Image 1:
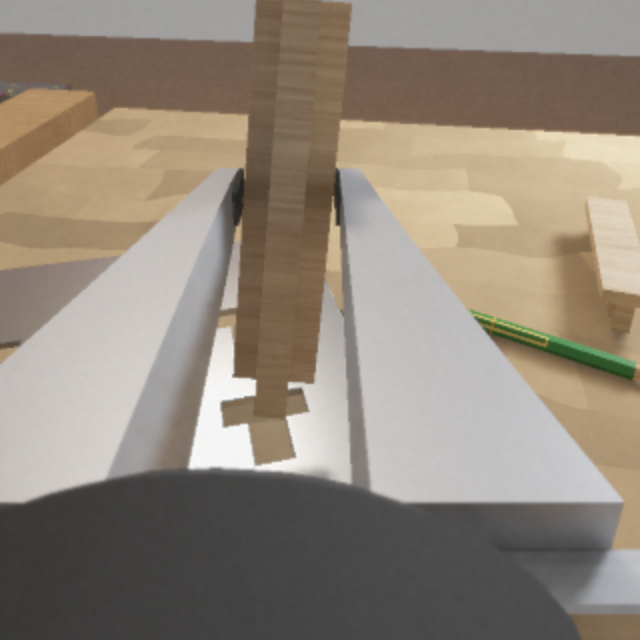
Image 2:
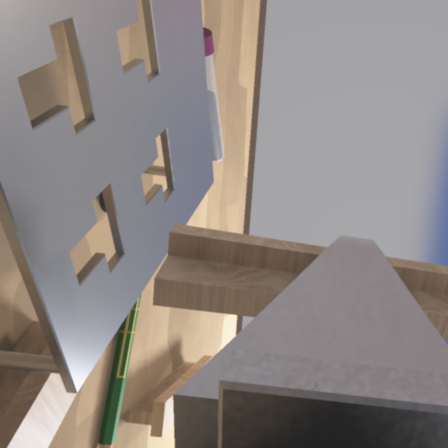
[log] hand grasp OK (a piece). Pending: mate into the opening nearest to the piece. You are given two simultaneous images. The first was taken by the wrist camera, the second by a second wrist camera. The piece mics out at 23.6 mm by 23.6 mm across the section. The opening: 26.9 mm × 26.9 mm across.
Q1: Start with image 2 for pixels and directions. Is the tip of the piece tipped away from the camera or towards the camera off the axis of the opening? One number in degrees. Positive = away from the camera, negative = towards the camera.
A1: -10
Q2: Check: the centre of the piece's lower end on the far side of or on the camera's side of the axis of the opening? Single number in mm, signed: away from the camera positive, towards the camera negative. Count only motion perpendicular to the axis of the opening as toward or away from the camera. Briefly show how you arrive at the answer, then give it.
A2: Image 2: tip at (163, 273), opening at (98, 243)
Image 1: tip at (272, 390), opening at (268, 425)
Let g be the gap along the axis, d the offset away from image 2's camera, and s the offset downward in image 2
s ≈ 6.7 mm
In image 2 it looks 17.8 mm out along the axis: 0.89 g + 0.45 d - 0.01 s = 17.8
In image 1 it looks 1.6 mm across the axis (right is positive): 0.53 d + 0.85 s = 1.6
Solving: g = 24.0 mm, d = -7.7 mm
Final answer: -7.7
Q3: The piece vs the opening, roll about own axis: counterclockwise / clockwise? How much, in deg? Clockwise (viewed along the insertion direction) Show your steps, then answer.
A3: Across its tip, its midline runs from (161, 307) to (166, 237)
Matched to the opening, that would run from (163, 302) to (163, 241)
So it's rolled about 14° clockwise
Final answer: clockwise, 14 degrees
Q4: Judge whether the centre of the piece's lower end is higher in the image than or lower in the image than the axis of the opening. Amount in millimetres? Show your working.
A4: Tip at (163, 273), opening at (98, 243)
Gap along the axis ≈ 23.8 mm
Pushed straight in, it lands at (81, 263)
Its miss has a component of 22.1 px down in the image
Scale that way ≈ 3.31 px/mm
Offset = 22.1 / 3.31 = 6.7 mm
Final answer: lower, 6.7 mm
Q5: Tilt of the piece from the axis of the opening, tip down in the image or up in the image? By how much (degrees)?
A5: up, 1 degree
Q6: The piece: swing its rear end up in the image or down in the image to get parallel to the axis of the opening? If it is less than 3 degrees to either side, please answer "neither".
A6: neither
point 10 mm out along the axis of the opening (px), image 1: (267, 401)
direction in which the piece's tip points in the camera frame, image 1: [-0.09, 0.97, 0.25]
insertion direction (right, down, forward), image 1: [0.00, 0.92, 0.40]
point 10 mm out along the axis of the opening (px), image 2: (130, 247)
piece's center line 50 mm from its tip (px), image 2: (329, 295)
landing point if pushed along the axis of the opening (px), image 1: (274, 452)
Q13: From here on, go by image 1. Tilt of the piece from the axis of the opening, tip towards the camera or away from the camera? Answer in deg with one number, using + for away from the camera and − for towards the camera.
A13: -9
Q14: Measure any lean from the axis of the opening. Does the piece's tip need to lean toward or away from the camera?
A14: It needs to lean away from the camera.
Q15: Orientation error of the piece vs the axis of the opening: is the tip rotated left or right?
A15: left
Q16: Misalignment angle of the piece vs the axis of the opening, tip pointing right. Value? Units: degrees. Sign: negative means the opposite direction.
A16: -6
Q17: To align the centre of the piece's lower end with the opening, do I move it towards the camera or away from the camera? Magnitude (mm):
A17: away, 10.0 mm
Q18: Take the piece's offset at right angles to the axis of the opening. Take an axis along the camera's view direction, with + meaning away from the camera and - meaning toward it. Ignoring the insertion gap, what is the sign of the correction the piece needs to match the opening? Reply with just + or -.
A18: +
